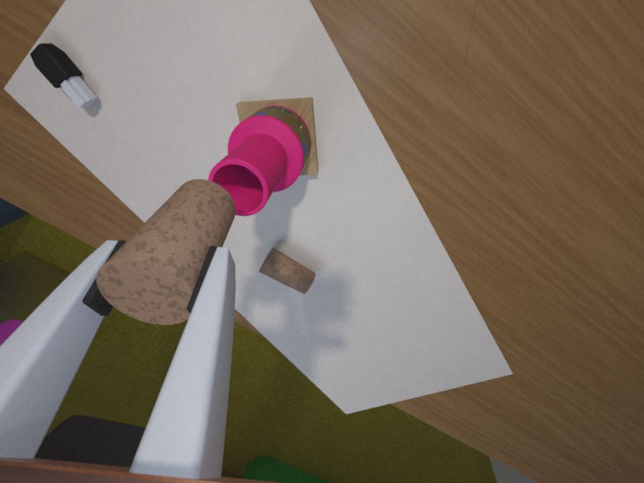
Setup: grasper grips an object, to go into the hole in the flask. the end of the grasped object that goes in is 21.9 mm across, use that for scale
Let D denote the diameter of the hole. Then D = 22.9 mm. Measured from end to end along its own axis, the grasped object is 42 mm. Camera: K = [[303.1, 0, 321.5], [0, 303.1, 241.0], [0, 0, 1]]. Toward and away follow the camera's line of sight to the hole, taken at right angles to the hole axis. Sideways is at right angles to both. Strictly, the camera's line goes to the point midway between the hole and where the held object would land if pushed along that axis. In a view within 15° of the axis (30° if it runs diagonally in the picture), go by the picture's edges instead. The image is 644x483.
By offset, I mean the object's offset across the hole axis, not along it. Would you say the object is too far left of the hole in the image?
Yes

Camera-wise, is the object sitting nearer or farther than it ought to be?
nearer

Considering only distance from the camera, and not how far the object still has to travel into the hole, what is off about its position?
It is too close to the camera

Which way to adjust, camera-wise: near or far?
Far.

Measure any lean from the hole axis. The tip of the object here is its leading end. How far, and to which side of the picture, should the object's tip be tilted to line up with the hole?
6° to the right
